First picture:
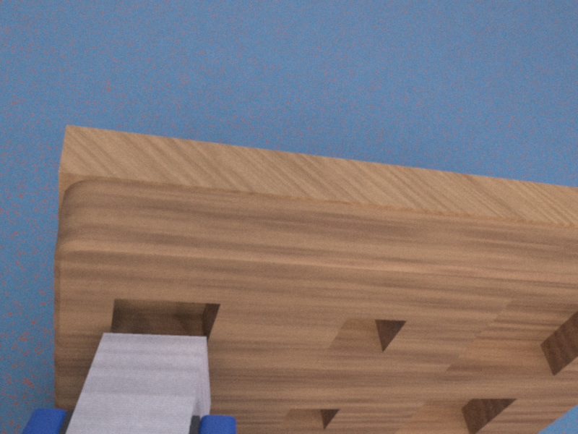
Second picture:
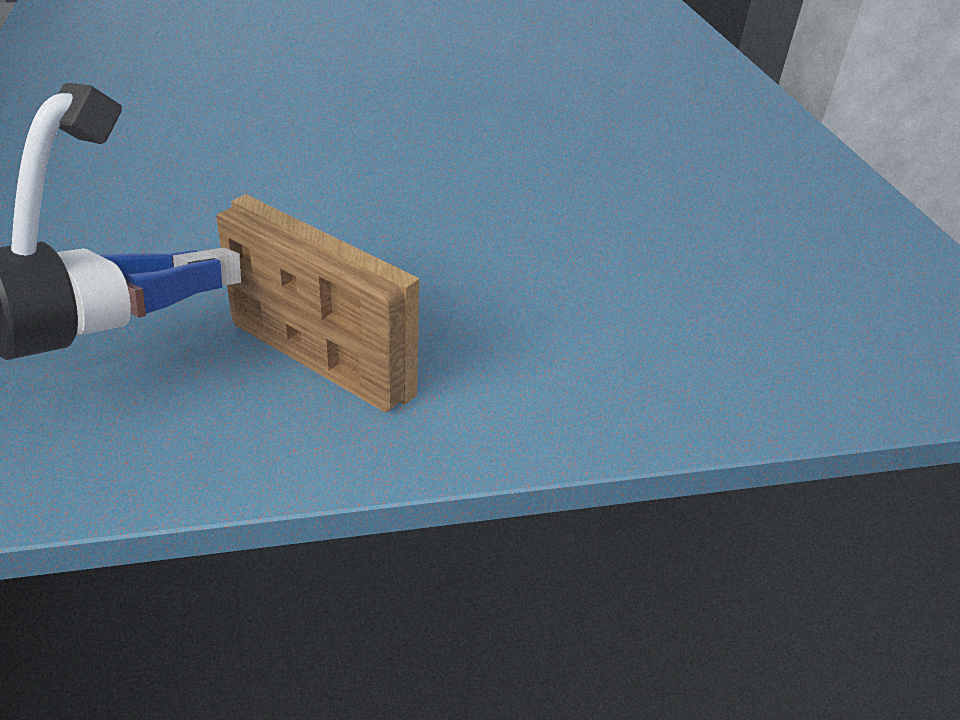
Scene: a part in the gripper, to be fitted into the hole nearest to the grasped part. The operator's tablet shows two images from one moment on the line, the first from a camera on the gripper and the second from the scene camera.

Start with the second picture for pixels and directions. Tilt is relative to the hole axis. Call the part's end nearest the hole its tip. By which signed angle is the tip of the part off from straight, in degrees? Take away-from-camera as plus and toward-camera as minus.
-2°

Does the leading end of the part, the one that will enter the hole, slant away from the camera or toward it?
toward

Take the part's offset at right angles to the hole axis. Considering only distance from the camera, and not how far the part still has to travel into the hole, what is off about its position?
It is too far from the camera

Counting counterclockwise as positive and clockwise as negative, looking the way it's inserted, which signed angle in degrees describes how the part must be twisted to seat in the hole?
-13°

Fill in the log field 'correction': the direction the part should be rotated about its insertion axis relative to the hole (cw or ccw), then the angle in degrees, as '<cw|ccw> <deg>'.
cw 13

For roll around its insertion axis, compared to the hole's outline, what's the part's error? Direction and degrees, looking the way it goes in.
Counterclockwise 13°

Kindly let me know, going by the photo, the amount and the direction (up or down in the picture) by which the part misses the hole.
Down, 2.9 mm

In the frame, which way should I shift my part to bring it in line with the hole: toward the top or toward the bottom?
top

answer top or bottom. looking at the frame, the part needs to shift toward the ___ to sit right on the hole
top

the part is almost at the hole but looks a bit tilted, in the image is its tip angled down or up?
its tip is angled down.
